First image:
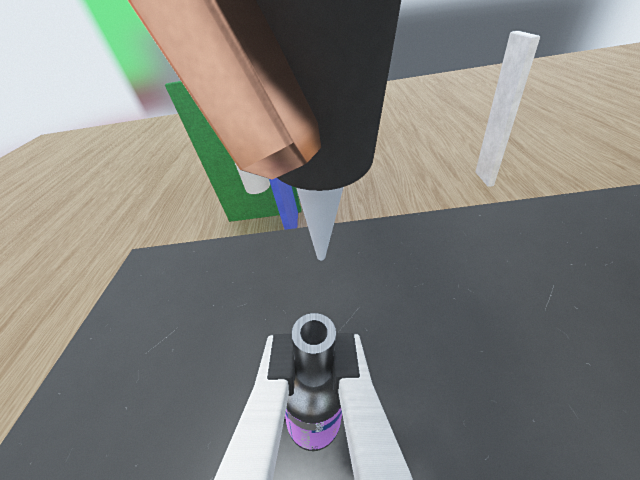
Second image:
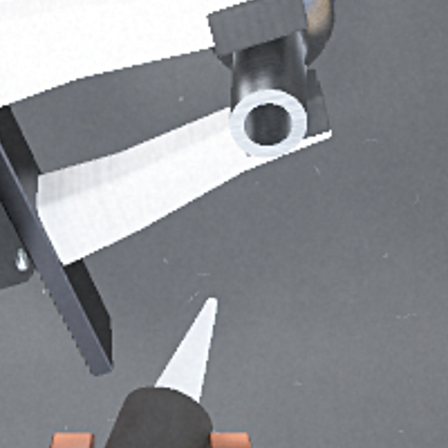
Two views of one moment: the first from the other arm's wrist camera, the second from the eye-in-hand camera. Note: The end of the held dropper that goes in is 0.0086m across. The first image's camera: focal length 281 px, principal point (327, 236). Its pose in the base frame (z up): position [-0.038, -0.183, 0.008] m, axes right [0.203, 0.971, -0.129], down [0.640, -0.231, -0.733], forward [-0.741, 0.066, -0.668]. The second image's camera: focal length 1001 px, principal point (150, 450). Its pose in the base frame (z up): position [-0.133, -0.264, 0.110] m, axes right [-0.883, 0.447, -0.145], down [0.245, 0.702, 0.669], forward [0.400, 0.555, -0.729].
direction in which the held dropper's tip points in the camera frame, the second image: [0.30, -0.77, 0.56]
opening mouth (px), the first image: (313, 332)
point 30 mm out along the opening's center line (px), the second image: (267, 221)
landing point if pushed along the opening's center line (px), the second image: (221, 142)
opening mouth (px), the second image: (268, 124)
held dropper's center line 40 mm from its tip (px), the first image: (317, 40)
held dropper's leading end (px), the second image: (212, 301)

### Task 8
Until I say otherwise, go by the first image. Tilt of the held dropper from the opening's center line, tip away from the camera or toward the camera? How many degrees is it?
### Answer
away, 13.2 degrees

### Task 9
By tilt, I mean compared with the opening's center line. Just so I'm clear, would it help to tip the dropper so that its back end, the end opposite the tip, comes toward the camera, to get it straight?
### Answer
No

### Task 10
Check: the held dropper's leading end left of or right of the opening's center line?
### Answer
right

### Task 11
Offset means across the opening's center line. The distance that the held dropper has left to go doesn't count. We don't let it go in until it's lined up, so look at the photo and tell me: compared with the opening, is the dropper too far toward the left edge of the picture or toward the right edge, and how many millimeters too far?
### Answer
Toward the right edge, 2 mm
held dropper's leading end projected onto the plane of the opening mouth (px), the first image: (318, 360)
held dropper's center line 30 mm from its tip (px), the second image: (161, 433)

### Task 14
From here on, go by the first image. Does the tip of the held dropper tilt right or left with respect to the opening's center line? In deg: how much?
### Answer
right, 1.5 degrees

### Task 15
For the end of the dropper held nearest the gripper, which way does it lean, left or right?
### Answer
left
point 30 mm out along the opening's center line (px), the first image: (314, 274)
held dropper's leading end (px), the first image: (321, 256)

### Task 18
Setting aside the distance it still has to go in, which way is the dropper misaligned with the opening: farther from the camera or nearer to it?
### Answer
Nearer

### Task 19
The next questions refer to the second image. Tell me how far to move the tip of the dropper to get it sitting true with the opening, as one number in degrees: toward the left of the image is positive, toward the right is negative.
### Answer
13.2°
